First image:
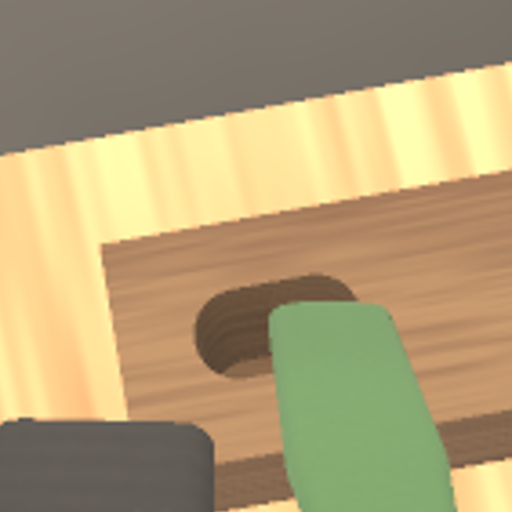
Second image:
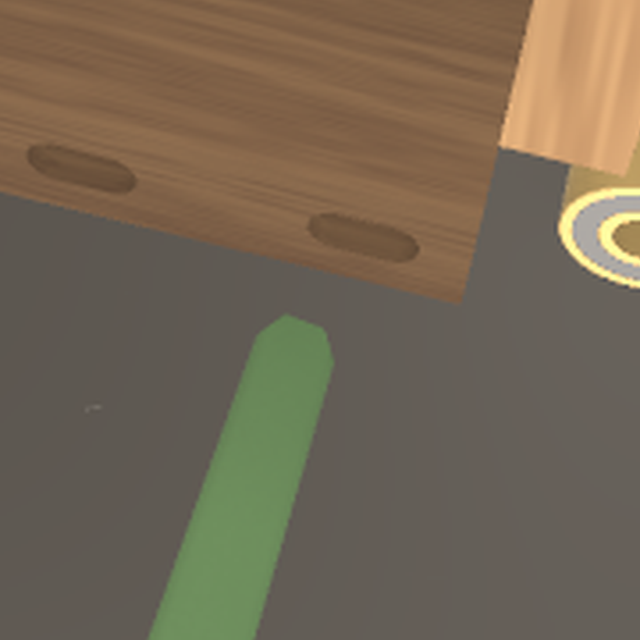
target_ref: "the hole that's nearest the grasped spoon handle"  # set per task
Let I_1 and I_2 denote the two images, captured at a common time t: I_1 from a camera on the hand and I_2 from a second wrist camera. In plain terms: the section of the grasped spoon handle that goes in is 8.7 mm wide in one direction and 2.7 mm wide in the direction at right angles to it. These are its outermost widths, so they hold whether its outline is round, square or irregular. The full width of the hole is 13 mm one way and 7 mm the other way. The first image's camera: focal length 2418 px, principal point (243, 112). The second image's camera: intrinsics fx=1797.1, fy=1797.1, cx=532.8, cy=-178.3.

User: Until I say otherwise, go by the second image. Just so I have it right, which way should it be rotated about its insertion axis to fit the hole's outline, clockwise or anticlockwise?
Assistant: Anticlockwise
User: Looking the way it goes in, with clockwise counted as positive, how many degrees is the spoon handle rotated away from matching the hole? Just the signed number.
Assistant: +10.2
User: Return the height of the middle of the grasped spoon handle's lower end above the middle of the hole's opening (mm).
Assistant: 13.6 mm
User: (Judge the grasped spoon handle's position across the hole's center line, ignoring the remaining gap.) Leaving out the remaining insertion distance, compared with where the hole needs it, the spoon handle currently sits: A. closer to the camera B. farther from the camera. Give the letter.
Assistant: A
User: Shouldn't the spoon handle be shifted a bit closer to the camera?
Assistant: No
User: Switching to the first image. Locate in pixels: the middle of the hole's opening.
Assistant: (277, 326)
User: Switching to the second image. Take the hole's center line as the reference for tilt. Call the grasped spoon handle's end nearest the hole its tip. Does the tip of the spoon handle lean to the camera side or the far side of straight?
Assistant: It leans to the far side, by 20.9°.
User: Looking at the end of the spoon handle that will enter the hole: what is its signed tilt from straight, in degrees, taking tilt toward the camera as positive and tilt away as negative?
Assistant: -20.9°
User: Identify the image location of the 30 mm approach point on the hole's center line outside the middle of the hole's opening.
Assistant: (290, 486)
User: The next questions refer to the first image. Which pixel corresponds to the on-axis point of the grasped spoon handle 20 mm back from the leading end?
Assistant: (342, 371)
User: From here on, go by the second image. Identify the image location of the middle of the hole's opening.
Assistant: (363, 238)
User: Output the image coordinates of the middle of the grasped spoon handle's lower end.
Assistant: (302, 327)
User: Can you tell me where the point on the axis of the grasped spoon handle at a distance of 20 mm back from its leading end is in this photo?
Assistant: (259, 459)
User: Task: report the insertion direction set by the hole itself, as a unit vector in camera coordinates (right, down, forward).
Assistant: [0.18, -0.67, 0.72]
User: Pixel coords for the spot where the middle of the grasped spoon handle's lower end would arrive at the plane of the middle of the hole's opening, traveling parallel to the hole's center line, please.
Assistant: (335, 220)
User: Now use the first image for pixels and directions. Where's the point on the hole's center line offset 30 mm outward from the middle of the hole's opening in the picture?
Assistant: (270, 247)
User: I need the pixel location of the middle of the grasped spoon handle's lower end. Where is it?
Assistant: (327, 313)
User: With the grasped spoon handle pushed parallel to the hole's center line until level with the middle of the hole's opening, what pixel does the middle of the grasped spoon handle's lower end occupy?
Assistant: (327, 344)
